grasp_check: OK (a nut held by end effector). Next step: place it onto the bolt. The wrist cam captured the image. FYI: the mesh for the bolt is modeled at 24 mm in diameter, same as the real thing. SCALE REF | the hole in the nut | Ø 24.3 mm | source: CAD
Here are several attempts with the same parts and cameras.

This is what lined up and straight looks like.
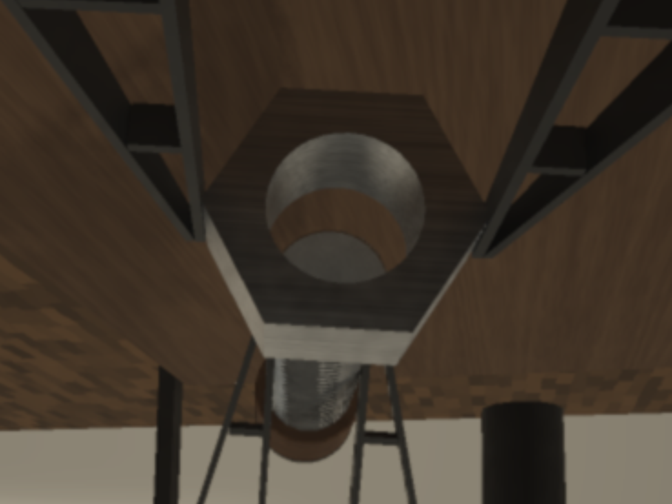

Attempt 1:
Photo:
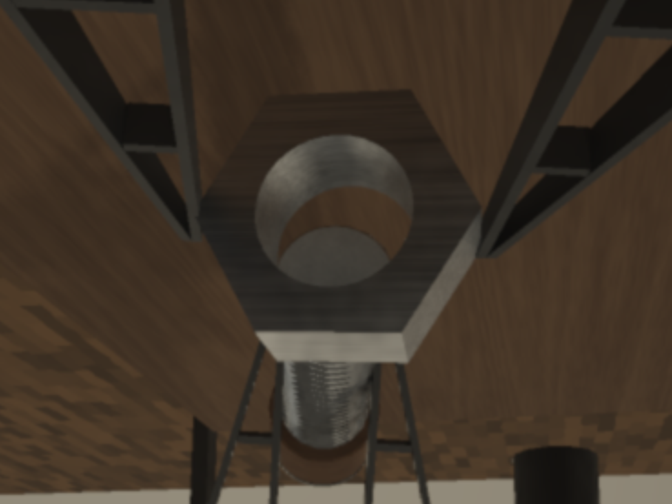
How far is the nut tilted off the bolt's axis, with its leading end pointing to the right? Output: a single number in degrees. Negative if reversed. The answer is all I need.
8
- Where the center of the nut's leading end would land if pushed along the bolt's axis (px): [343, 283]
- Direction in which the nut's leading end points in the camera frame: [0.21, 0.16, 0.96]

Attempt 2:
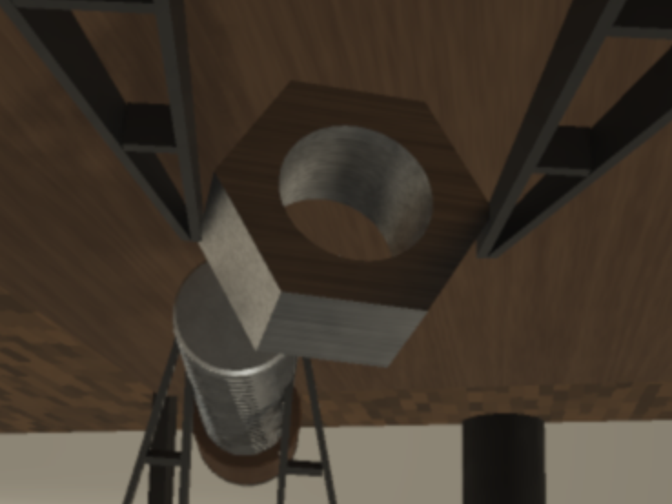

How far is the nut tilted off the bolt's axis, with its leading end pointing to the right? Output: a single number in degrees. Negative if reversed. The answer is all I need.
-10
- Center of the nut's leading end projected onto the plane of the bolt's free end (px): [322, 274]
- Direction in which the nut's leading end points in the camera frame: [-0.16, 0.36, 0.92]
